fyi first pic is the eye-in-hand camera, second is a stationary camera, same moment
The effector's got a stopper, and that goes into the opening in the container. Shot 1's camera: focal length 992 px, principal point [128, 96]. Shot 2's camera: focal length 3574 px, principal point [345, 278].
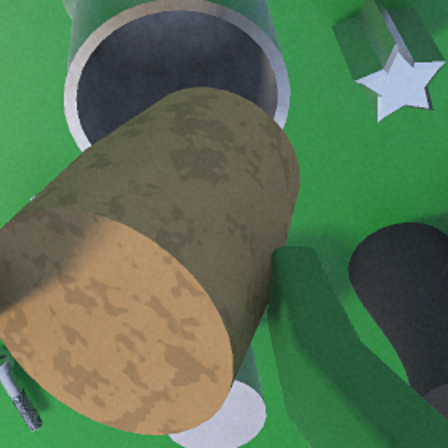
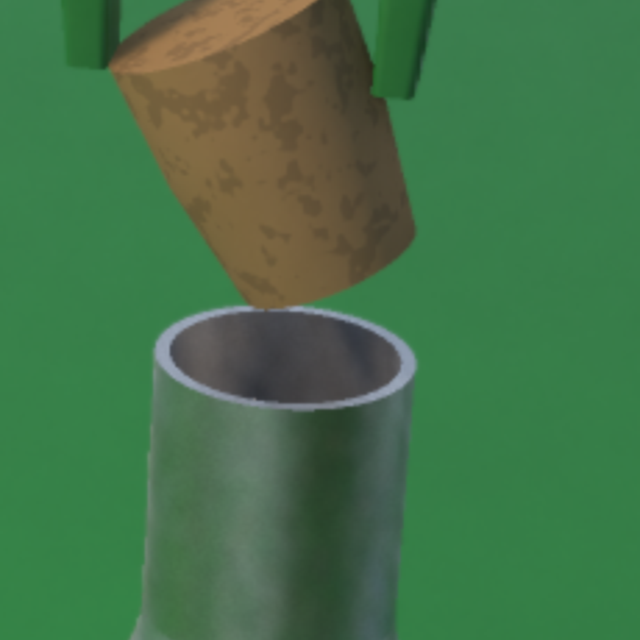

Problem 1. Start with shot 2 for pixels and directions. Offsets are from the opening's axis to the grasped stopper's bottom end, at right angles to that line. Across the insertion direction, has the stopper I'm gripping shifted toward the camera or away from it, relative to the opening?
It has shifted toward the camera.

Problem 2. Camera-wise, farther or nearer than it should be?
Nearer

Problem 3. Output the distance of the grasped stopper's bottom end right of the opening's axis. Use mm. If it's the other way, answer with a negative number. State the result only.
5.0

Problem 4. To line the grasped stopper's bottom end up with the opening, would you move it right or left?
Left

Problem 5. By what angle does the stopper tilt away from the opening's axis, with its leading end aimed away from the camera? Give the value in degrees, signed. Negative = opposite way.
-1

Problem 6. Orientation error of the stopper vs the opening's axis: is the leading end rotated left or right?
Right

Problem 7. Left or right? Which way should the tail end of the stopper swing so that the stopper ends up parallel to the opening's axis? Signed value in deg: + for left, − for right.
-26
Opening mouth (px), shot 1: [176, 101]
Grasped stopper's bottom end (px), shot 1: [217, 163]
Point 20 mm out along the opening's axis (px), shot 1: [183, 176]
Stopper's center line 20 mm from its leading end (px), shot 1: [159, 245]
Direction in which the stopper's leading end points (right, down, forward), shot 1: [0.44, -0.46, 0.77]
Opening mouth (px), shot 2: [285, 355]
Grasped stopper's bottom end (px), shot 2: [329, 263]
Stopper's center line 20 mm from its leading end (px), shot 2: [271, 127]
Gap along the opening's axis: 14.3 mm
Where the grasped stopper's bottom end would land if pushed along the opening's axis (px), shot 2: [322, 364]
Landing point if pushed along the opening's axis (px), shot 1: [210, 111]
